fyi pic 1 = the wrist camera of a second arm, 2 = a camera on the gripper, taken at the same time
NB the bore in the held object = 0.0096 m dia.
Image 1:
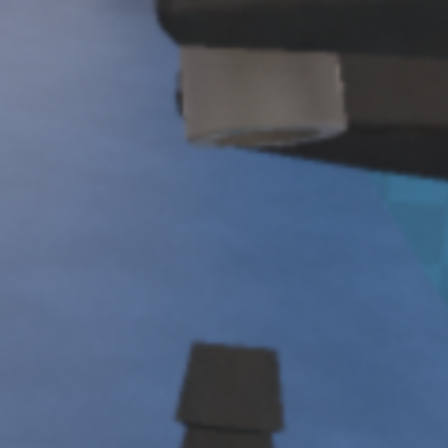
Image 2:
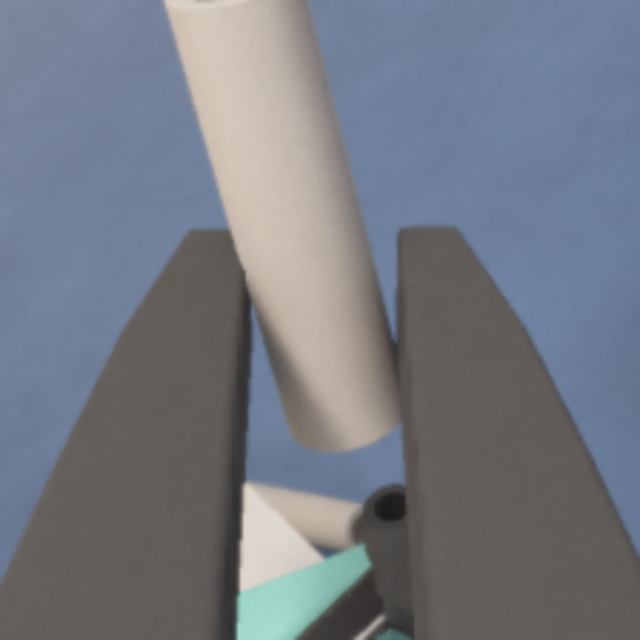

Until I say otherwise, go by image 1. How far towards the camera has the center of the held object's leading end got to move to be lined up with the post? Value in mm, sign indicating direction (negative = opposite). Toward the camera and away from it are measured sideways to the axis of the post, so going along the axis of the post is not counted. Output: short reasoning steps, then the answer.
Image 1: leading end at [265, 137], post at [235, 345]
Image 2: leading end at [349, 415], post at [392, 506]
Let g be the gap along the axis, d the offset away from image 1's camera, and s the offset to the right in image 1
s ≈ 1.4 mm
In image 1 it looks 16.9 mm out along the axis: 1.0 g - 0.01 d = 16.9
In image 2 it looks -1.9 mm across the axis (right is positive): 1.0 d - 0.1 s = -1.9
Solving: g = 16.9 mm, d = -1.8 mm
So: -1.8
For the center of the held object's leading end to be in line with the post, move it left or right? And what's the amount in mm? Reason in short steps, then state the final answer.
Leading end at [265, 137], post at [235, 345]
Gap along the axis ≈ 16.9 mm
Pushed straight on, it lands at [251, 346]
Its miss has a component of 16.9 px right
Scale that way ≈ 12.14 px/mm
Offset = 16.9 / 12.14 = 1.4 mm
So: Left, 1.4 mm
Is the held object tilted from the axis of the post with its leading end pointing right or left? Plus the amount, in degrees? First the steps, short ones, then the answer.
Leading end at [265, 137]
10 mm back along its center line: [254, 21]
If it were straight, that would be at [273, 22]
The difference has a component of 18.8 px left
At about 11.39 px/mm, that's 18.8 / 11.39 = 1.7 mm
Its rear end leans asin(1.7 / 10) = 10° that way, so its leading end points right
So: Right, 10°
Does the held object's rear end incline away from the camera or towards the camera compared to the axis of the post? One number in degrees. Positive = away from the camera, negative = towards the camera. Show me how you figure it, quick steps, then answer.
Leading end at [265, 137]
10 mm back along its center line: [254, 21]
If it were straight, that would be at [273, 22]
The difference has a component of 0.2 px towards the camera
At about 2.32 px/mm, that's 0.2 / 2.32 = 0.1 mm
Its rear end leans asin(0.1 / 10) = 1° that way, so its leading end points away from the camera
So: -1
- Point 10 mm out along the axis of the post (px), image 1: [243, 221]
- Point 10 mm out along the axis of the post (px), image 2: [376, 446]
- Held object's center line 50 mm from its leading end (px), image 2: [238, 4]
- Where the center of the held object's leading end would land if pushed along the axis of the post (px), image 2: [378, 518]
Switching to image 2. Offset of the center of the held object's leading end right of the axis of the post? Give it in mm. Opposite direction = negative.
-2.0
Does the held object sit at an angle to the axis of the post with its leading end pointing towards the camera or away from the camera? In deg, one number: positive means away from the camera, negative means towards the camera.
-9
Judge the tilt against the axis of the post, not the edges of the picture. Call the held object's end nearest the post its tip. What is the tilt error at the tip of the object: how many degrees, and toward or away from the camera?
9° toward the camera
